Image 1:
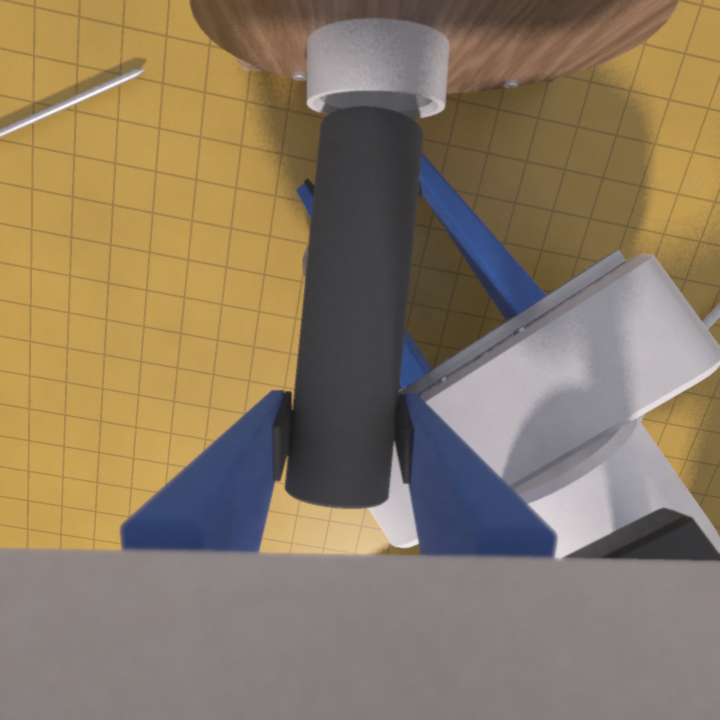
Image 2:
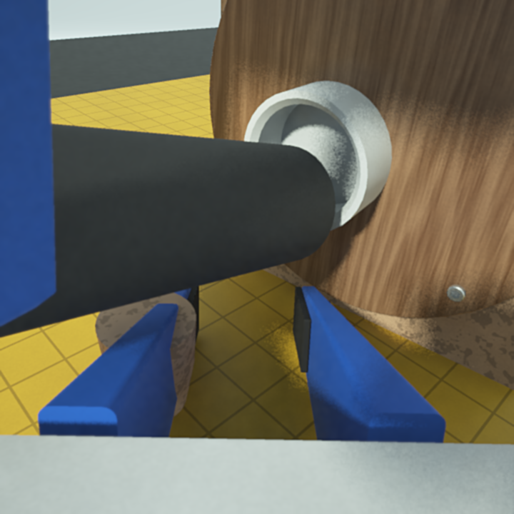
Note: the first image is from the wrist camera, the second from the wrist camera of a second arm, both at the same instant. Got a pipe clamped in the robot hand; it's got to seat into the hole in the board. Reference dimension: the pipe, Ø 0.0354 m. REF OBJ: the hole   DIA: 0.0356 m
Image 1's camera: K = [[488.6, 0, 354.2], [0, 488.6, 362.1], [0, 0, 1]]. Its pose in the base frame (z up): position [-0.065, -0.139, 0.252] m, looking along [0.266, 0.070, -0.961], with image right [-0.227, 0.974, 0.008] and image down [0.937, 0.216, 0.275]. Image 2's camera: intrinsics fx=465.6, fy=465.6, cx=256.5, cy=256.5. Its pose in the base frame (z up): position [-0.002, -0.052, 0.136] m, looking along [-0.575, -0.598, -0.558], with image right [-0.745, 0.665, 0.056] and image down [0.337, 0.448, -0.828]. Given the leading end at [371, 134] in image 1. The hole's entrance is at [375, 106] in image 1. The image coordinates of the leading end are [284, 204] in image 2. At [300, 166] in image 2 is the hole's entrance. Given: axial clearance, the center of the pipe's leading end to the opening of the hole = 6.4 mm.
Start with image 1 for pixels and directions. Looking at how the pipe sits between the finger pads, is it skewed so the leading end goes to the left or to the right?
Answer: Right
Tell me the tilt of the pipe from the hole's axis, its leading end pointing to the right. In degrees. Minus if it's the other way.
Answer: 3
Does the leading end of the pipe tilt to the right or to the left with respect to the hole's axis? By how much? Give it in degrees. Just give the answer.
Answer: Right, 3°
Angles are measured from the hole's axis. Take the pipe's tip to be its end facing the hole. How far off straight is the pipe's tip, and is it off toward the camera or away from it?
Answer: 17°, away from the camera
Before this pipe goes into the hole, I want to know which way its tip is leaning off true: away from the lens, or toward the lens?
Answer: Away from the lens
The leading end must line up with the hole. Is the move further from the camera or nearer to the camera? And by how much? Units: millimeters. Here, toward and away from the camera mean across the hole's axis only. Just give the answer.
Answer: Nearer, 10.6 mm
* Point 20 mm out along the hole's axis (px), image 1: [372, 173]
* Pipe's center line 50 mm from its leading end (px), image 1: [357, 279]
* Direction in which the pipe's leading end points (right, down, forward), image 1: [0.10, -1.00, 0.01]
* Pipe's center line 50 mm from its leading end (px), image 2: [156, 215]
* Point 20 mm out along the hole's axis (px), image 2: [260, 187]
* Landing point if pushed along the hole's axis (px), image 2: [295, 197]
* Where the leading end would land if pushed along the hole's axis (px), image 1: [372, 113]
